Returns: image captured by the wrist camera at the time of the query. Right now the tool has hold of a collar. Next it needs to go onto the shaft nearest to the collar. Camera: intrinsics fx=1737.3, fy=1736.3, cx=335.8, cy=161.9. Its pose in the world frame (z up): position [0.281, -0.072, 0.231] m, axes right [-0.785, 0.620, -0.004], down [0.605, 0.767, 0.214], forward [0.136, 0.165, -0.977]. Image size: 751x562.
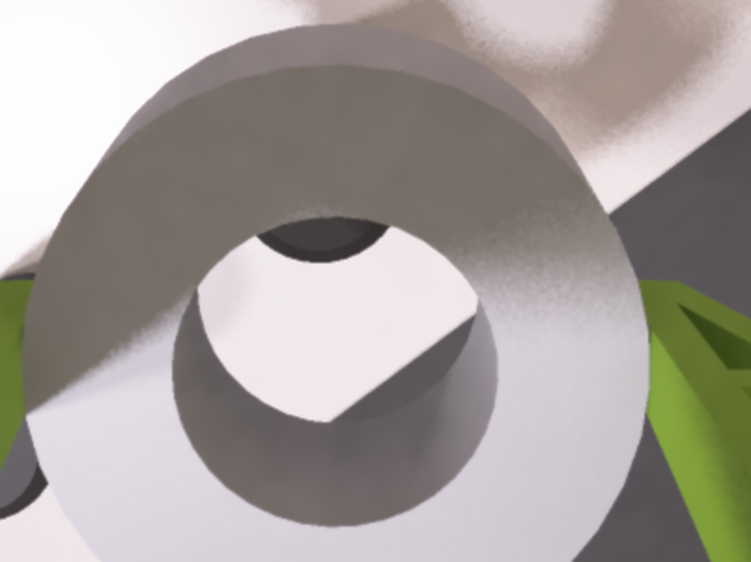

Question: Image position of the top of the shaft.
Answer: (318, 183)

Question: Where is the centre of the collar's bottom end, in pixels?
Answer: (338, 290)

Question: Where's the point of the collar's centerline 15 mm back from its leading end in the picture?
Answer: (335, 346)

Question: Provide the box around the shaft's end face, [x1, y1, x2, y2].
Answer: [249, 116, 387, 250]

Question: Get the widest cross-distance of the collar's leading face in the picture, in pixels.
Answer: 538

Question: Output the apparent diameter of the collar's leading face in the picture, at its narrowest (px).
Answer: 513

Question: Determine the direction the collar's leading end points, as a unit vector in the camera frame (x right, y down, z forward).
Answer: [0.01, -0.21, 0.98]

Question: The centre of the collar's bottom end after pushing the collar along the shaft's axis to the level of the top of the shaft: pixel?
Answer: (339, 183)

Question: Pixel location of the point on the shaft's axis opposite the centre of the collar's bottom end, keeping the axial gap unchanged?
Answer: (311, 290)

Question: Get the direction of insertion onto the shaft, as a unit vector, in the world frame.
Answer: [0.00, 0.00, -1.00]

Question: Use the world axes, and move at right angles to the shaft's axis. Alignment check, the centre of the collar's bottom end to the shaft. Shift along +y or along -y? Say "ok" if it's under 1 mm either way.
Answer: -y

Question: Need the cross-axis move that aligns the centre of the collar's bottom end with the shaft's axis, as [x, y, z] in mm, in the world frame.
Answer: [1.8, -1.4, 0.0]

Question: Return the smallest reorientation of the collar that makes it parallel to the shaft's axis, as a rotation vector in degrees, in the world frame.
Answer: [0, 0, 0]

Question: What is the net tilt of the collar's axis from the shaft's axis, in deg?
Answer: 0
